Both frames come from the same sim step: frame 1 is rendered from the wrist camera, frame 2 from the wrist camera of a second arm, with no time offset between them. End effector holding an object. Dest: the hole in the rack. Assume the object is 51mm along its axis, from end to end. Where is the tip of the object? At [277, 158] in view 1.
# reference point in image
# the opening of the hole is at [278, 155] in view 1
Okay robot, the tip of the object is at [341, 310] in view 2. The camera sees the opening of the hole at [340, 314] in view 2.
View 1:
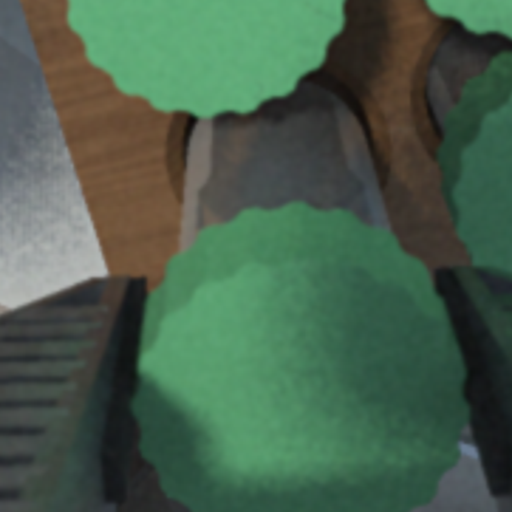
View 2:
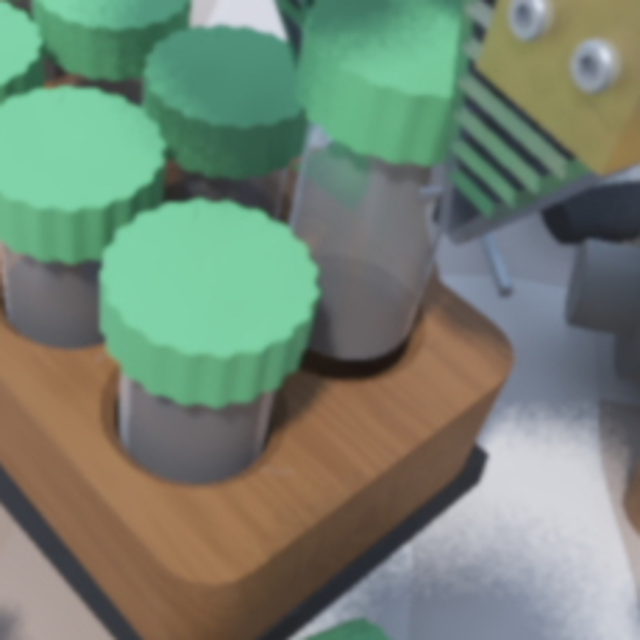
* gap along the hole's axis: 1.2 mm
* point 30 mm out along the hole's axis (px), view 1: [288, 276]
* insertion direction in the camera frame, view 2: [-0.07, 0.65, 0.76]
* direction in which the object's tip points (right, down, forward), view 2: [-0.07, 0.65, 0.75]
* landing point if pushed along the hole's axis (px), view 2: [340, 315]
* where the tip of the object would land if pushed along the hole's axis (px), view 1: [277, 155]
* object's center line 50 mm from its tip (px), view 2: [417, 36]
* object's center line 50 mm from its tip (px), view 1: [299, 405]
